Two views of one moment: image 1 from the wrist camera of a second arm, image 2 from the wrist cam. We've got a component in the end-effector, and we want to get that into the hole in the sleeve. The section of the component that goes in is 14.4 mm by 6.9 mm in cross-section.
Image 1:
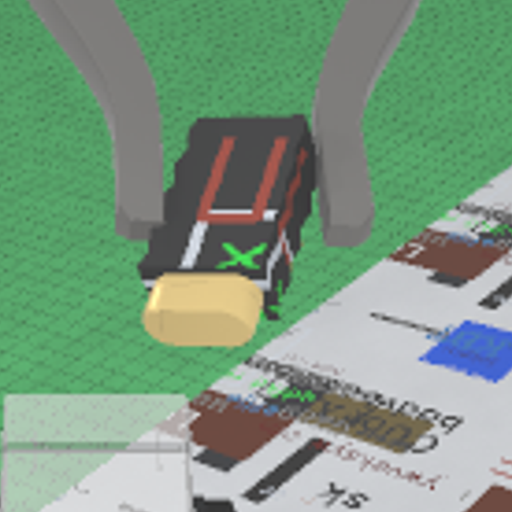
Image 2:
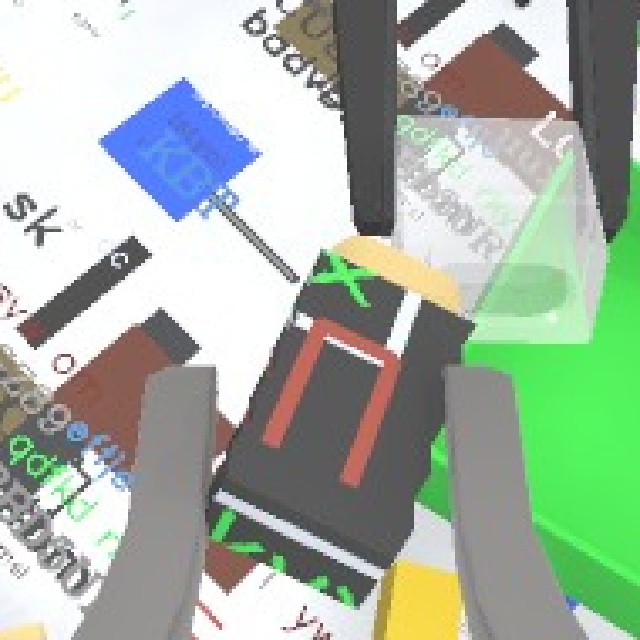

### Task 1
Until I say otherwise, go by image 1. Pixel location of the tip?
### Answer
(196, 328)
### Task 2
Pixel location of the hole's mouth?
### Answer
(96, 429)
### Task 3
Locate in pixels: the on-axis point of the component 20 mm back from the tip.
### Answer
(234, 213)
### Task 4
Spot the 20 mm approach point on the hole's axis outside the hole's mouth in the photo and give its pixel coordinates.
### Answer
(96, 302)
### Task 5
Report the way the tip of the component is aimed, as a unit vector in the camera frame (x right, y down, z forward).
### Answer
[-0.29, 0.66, -0.69]
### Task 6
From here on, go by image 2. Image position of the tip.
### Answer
(397, 276)
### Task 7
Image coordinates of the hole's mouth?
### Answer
(499, 295)
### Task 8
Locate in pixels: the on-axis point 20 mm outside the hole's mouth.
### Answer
(518, 437)
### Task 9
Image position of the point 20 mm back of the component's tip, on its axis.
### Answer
(341, 421)
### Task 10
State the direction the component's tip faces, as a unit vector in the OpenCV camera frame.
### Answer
[0.29, -0.58, 0.76]
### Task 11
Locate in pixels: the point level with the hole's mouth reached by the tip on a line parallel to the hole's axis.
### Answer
(394, 224)
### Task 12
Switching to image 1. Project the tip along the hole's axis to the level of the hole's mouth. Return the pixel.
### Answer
(199, 381)
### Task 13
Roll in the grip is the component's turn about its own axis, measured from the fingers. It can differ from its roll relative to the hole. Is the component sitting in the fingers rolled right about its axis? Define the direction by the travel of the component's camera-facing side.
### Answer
No
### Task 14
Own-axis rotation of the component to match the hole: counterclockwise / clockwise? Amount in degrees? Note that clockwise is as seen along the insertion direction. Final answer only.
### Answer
18° counterclockwise
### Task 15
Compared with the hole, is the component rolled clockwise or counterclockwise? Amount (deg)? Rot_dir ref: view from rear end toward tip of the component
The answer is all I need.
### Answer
18° clockwise
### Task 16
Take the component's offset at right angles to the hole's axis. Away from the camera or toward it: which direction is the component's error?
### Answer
Toward the camera.
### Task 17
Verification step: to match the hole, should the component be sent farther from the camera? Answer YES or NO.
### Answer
YES
